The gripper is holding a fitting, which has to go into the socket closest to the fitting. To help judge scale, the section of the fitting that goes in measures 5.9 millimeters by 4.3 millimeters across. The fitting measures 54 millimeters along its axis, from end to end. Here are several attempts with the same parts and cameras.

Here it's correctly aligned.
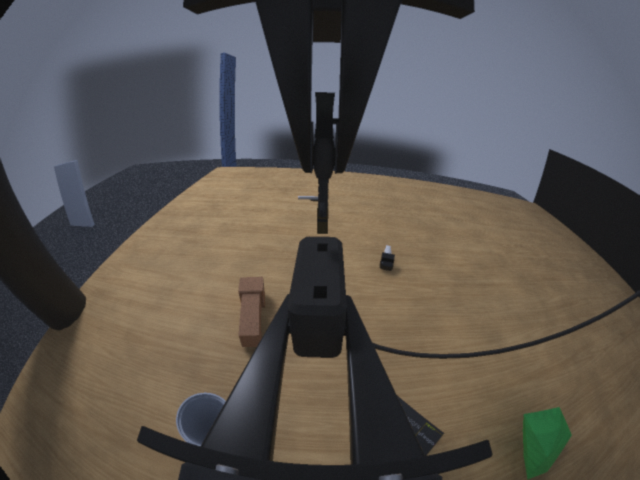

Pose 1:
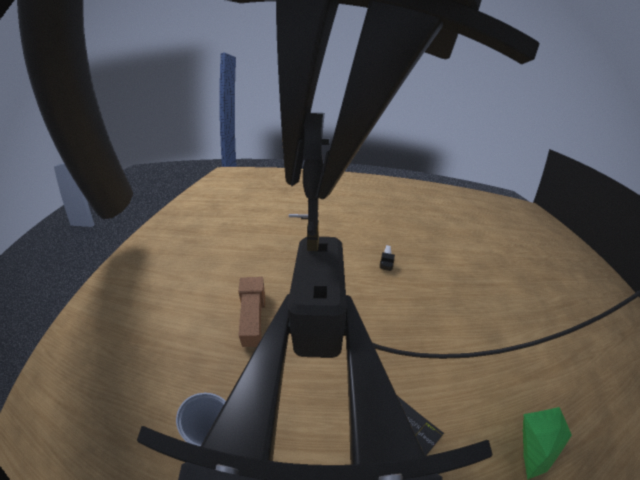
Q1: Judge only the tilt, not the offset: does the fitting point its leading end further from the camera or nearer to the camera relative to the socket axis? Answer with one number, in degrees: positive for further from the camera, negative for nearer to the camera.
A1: -1
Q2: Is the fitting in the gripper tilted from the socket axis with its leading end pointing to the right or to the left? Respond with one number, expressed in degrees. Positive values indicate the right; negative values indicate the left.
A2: 0
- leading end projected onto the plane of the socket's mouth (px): [313, 249]
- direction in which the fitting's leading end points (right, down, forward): [-0.03, 0.85, 0.52]

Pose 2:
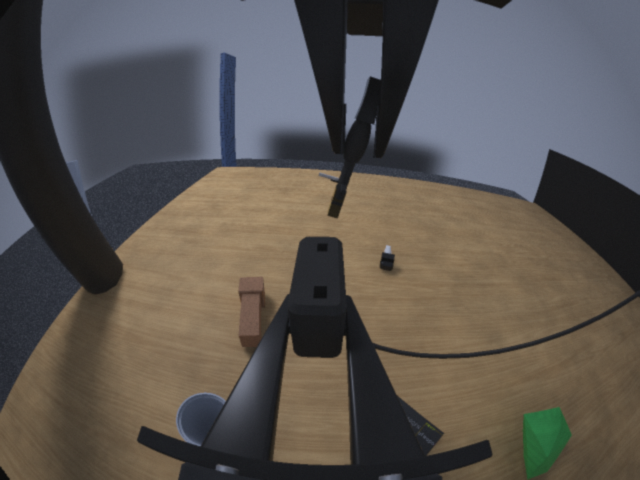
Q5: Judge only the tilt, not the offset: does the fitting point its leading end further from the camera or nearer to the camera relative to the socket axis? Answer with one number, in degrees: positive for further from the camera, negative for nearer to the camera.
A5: -1
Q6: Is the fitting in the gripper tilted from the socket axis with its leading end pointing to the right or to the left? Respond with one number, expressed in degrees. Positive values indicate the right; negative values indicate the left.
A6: -15
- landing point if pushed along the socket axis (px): [331, 247]
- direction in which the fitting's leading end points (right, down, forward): [-0.28, 0.82, 0.49]

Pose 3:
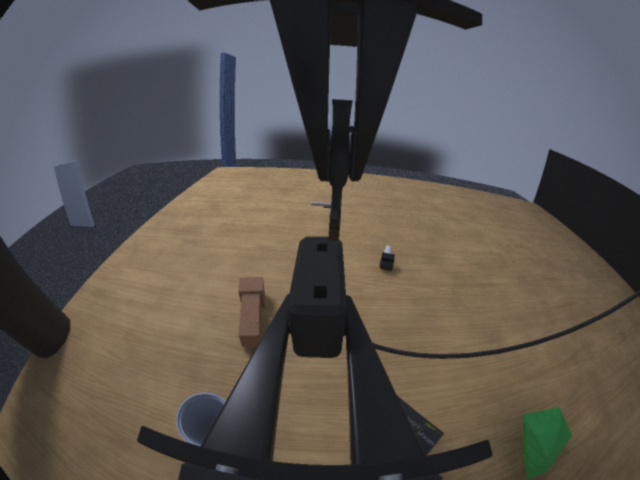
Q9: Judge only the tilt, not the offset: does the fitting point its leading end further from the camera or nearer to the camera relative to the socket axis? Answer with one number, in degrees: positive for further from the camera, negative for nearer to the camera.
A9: 2
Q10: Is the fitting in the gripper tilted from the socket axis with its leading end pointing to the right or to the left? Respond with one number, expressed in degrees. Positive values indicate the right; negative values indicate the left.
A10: -1
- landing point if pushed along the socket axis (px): [333, 249]
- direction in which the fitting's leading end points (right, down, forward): [-0.04, 0.83, 0.56]

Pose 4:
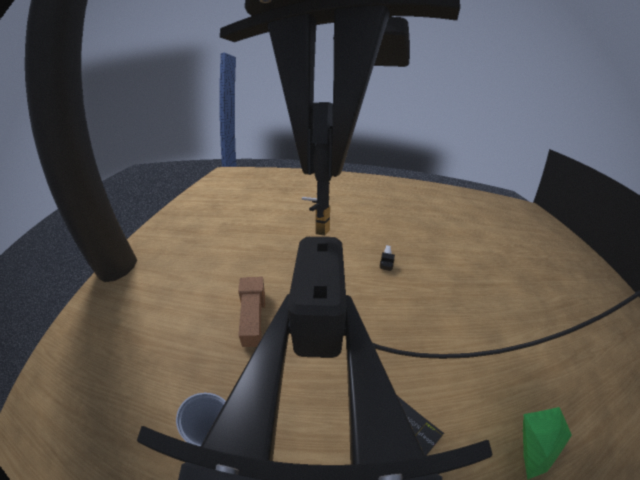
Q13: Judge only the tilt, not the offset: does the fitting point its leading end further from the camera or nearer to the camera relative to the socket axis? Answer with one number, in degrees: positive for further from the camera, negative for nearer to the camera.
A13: -7
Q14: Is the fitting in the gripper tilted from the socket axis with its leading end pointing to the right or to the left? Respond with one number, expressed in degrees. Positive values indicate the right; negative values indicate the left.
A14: 0
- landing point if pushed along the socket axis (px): [322, 242]
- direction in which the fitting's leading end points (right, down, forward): [-0.02, 0.91, 0.42]

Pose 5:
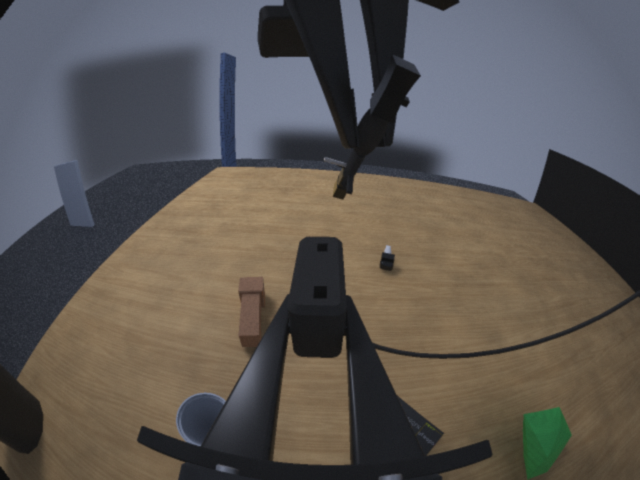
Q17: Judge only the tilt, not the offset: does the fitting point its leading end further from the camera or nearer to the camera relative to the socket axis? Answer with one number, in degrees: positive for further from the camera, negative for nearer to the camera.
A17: 29
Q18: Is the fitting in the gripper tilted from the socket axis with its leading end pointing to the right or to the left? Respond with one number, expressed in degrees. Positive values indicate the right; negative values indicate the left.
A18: -16
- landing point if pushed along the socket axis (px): [335, 247]
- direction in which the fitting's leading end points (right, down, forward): [-0.28, 0.46, 0.84]

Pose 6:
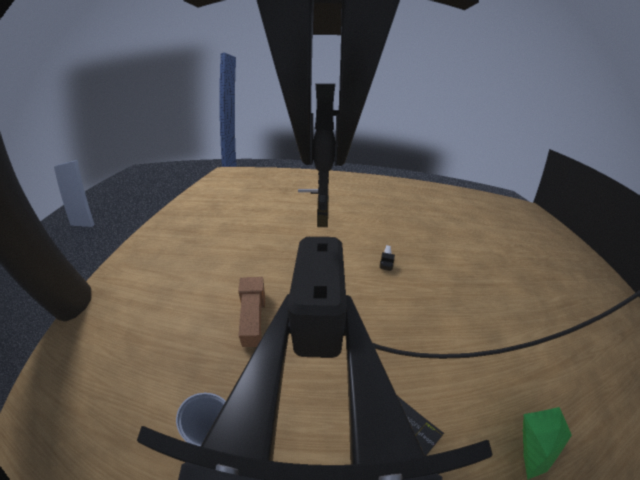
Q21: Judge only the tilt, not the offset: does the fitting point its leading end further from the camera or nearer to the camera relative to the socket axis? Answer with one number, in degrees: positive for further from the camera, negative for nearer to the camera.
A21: 0
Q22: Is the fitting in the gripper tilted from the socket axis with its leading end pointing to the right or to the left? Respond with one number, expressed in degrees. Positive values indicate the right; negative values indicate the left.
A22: 0
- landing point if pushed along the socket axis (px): [322, 247]
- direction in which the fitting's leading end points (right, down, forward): [-0.02, 0.85, 0.53]

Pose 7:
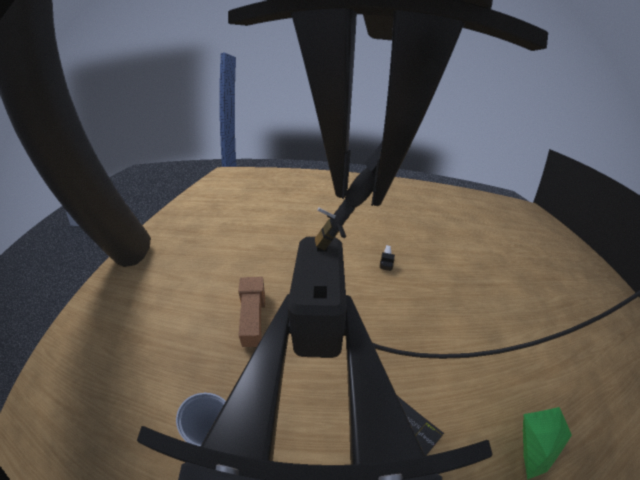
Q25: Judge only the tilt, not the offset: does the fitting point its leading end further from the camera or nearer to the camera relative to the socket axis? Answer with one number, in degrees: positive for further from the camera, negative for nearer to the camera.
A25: 0
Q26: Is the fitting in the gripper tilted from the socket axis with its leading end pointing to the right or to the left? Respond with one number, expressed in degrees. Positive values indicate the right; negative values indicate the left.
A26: -32
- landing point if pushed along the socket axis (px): [319, 247]
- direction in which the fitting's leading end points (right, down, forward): [-0.55, 0.72, 0.43]
